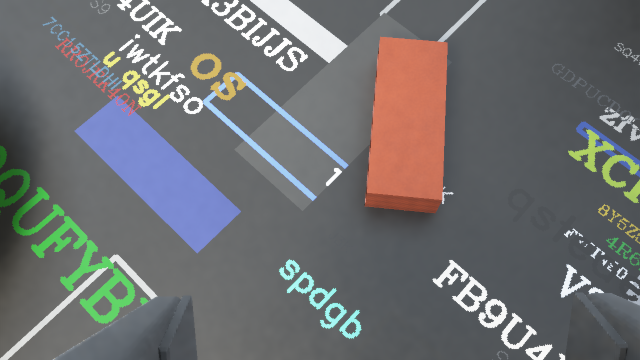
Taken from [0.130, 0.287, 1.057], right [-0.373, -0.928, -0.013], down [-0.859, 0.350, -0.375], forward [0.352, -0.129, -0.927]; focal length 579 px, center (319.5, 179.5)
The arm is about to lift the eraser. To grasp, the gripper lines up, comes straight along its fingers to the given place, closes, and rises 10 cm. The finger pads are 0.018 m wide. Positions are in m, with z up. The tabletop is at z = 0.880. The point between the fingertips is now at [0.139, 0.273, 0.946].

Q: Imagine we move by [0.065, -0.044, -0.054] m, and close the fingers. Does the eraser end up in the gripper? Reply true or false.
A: true
